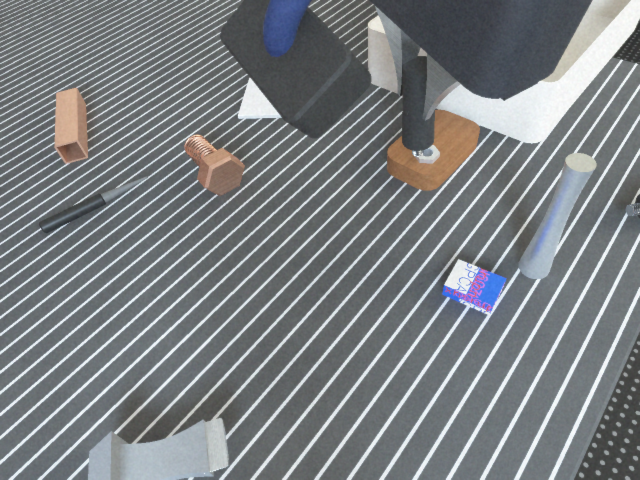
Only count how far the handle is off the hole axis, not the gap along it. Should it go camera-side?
No.

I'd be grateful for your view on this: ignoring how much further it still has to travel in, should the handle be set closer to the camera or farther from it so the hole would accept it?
farther

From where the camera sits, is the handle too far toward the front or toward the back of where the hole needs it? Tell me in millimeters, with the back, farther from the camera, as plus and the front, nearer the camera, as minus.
-22 mm

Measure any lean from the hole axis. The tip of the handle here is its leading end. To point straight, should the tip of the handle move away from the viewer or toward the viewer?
toward

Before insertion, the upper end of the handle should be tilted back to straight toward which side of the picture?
Right

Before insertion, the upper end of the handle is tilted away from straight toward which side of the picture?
Left

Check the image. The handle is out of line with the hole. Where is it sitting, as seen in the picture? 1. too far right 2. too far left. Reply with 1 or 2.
2
